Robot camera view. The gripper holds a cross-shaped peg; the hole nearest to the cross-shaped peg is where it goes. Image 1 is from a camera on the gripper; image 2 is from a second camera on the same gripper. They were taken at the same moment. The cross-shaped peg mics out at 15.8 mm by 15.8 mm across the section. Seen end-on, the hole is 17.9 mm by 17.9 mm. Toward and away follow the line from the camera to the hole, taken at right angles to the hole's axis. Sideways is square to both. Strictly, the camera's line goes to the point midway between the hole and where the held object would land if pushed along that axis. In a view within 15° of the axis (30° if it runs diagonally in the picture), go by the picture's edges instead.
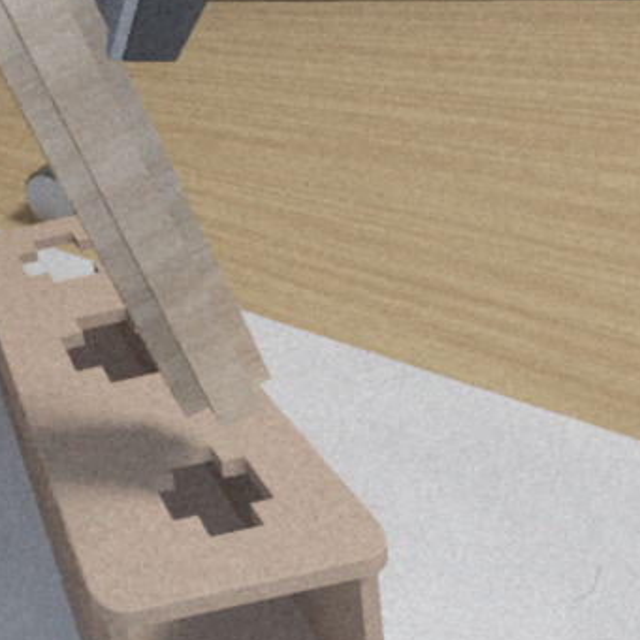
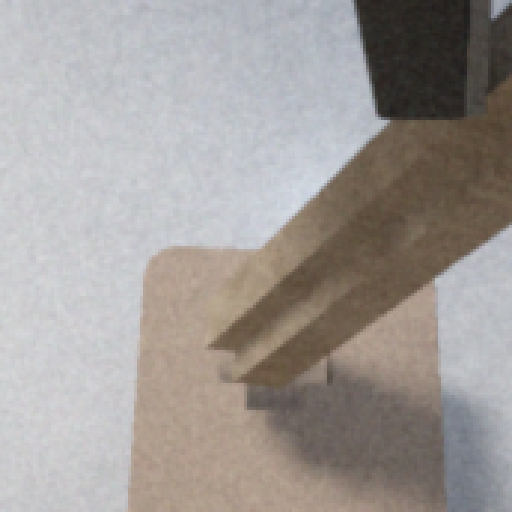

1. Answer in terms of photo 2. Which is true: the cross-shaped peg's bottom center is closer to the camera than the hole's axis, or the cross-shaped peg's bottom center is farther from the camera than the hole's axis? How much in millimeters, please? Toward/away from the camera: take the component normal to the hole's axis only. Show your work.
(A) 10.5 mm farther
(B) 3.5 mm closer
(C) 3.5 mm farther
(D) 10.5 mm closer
Photo 2: bottom at x=259, y=331, hole at x=275, y=353
Photo 1: bottom at x=218, y=382, hole at x=209, y=487
Let g be the gap along the axis, d the offset away from photo 2's camera, and s the offset to the right in photo 2
s ≈ -3.7 mm
In photo 2 it looks 1.7 mm out along the axis: 0.27 g + 0.96 d + 0.04 s = 1.7
In photo 1 it looks 16.0 mm out along the axis: 0.7 g - 0.72 d + 0.03 s = 16.0
Solving: g = 19.4 mm, d = -3.5 mm
So: B
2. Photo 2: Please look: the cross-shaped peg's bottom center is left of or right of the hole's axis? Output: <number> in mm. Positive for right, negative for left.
-3.7
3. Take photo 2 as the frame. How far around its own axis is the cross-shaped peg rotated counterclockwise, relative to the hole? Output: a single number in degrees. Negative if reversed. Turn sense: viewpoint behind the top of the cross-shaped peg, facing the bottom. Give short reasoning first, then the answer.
Across its bottom, its midline runs from x=257, y=385 to x=260, y=279
Matched to the hole, that would run from x=259, y=385 to x=259, y=279
So it's rolled about 2° clockwise
So: -2
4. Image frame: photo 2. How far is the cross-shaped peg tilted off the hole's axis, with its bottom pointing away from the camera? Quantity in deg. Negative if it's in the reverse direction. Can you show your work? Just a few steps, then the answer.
Bottom at x=259, y=331
50 mm back along its center line: x=441, y=178
If it were straight, that would be at x=314, y=199
The difference has a component of 82.7 px farther from the camera
At about 8.62 px/mm, that's 82.7 / 8.62 = 9.6 mm
Its top leans asin(9.6 / 50) = 11° that way, so its bottom points closer to the camera
So: -11
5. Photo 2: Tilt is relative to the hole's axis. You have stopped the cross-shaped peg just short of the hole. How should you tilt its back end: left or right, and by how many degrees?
Left, 13°
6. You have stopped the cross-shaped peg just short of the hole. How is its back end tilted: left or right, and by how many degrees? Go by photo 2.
Right, 13°
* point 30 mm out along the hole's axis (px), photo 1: x=188, y=343
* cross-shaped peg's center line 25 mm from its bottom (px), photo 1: x=165, y=278
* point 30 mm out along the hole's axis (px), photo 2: x=304, y=298
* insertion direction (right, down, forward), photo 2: [-0.23, 0.43, 0.87]
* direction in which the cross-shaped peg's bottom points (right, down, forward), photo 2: [-0.49, 0.47, 0.73]
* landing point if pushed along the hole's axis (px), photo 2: x=245, y=364
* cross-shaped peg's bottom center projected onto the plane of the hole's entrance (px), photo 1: x=230, y=473
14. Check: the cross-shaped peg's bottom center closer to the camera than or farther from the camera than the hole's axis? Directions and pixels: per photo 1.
farther
